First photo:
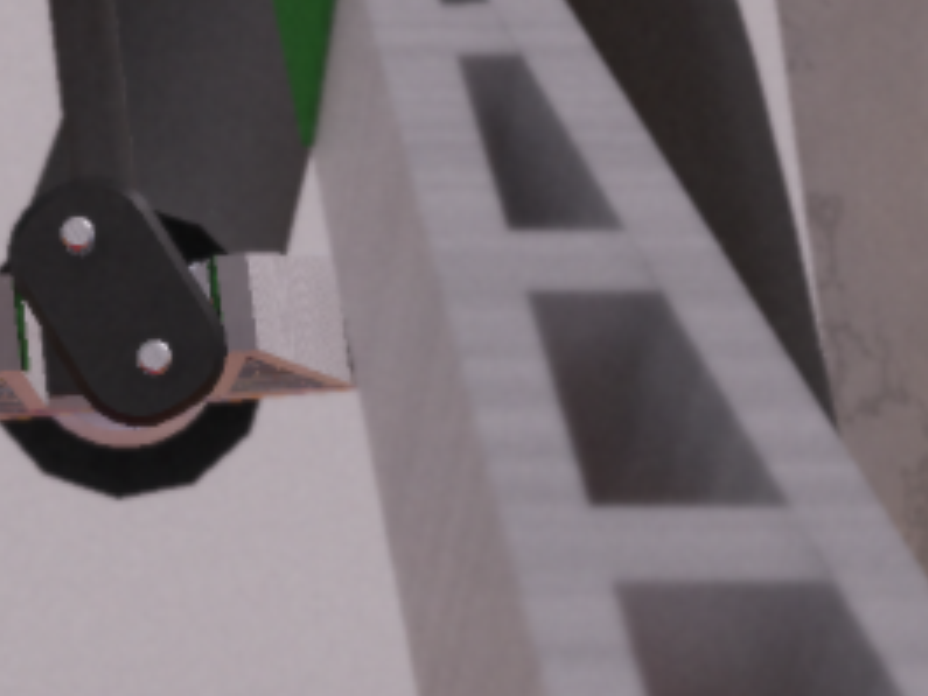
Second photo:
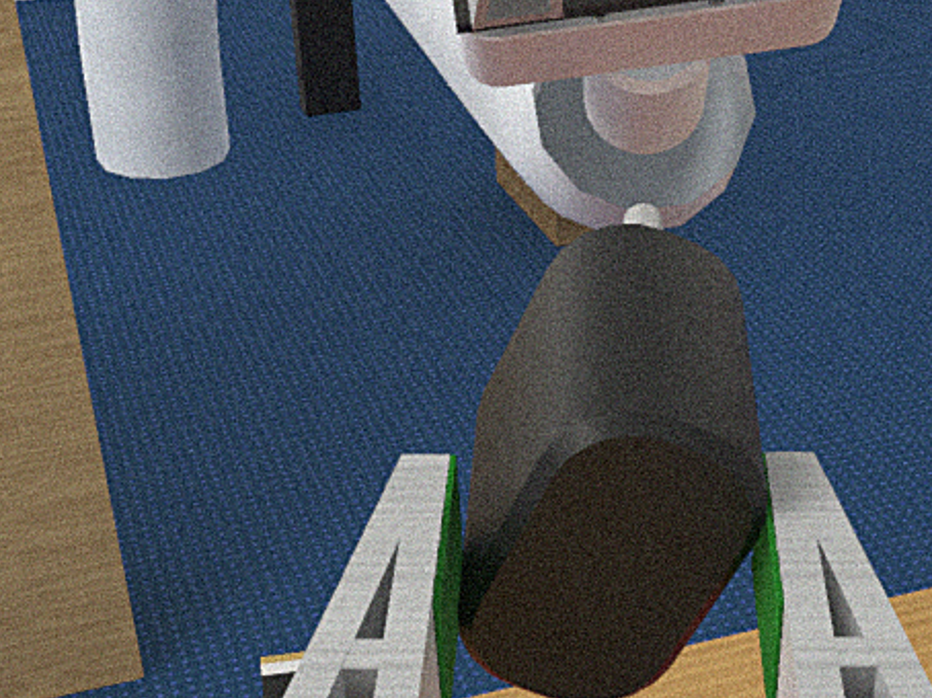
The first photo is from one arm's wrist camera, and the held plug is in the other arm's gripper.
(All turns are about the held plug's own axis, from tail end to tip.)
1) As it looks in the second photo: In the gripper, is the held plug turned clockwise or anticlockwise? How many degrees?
26° clockwise

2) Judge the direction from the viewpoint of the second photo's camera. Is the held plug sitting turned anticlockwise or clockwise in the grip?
Clockwise

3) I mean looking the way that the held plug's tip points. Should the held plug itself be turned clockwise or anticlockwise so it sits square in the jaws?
Anticlockwise
